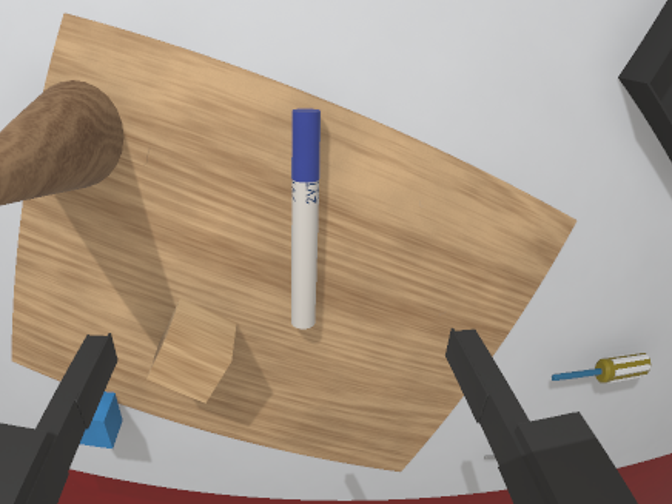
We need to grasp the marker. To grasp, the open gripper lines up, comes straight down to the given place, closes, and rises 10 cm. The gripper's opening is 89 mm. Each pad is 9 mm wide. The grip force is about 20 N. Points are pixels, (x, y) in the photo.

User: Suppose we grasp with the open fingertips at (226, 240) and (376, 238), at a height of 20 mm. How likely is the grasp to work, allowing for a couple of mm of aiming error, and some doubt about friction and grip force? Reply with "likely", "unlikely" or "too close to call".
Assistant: unlikely
